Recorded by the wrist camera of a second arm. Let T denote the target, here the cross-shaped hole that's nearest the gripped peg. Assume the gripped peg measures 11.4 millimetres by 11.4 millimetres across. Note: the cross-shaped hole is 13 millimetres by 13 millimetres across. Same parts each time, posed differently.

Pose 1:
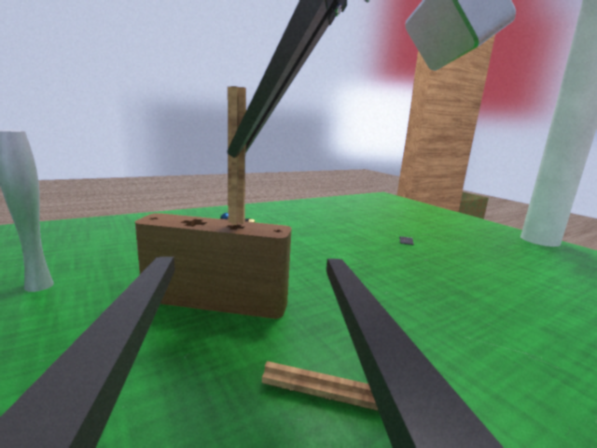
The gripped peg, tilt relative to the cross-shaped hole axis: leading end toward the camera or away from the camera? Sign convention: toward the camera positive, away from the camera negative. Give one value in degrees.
0

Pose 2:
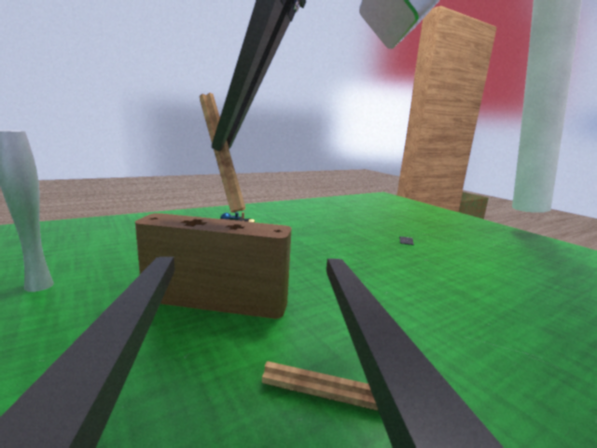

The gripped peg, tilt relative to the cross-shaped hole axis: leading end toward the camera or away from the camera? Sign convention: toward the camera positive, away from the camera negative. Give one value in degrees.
28
